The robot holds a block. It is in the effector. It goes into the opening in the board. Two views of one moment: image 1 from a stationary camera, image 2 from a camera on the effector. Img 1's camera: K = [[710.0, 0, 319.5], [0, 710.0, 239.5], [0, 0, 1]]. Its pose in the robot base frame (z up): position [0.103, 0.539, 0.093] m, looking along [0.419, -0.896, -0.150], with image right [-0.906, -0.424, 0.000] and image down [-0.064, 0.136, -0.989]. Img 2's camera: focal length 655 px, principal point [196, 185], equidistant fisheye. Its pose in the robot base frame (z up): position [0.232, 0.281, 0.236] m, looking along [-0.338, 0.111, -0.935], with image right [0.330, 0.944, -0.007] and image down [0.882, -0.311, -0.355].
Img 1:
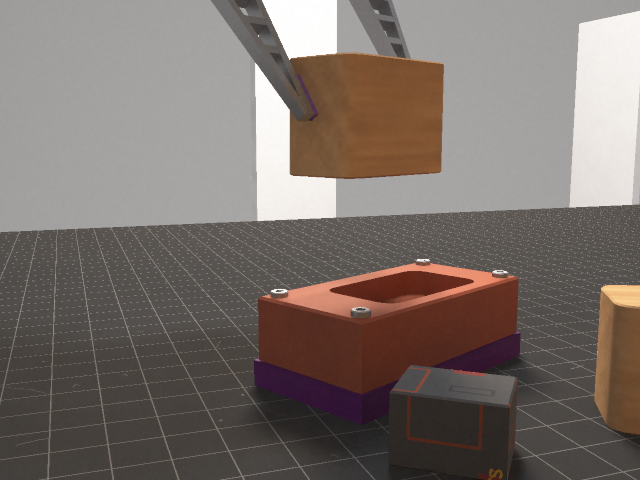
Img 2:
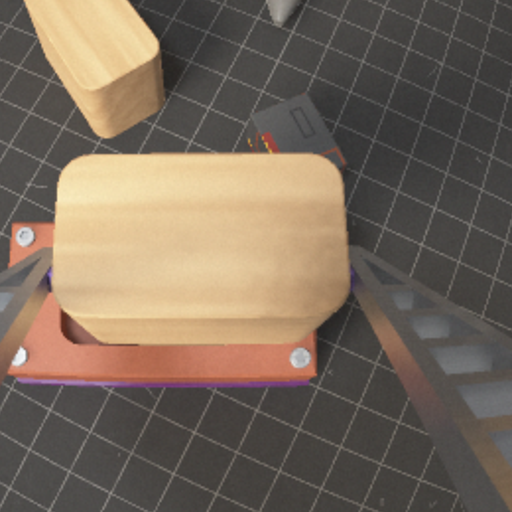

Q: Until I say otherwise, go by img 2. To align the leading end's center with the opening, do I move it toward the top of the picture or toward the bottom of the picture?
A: up

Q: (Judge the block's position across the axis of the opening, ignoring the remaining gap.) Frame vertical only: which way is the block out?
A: Toward the bottom

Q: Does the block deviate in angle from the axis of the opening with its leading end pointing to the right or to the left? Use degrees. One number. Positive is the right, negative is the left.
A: 0
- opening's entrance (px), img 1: [403, 285]
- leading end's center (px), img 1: [367, 173]
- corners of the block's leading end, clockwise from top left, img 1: [284, 175], [381, 169], [445, 172], [349, 179]
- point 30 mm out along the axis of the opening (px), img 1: [405, 208]
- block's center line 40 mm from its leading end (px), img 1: [368, 62]
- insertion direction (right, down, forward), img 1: [0.00, 0.99, 0.15]
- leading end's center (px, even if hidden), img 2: [200, 279]
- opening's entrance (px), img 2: [150, 293]
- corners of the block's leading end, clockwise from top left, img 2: [93, 219], [307, 218], [313, 340], [88, 341]
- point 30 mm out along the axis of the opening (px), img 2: [141, 270]
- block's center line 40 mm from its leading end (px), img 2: [200, 232]
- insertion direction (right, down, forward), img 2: [0.01, 0.36, 0.93]
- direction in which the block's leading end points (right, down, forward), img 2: [0.01, 0.36, 0.93]
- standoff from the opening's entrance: 43.8 mm
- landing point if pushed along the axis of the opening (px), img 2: [201, 310]
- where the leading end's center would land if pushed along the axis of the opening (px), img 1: [366, 289]

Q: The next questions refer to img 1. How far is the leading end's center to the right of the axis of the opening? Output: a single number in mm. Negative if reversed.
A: -14.3

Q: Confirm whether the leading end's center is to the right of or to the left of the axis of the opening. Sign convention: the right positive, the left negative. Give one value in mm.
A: -14.3
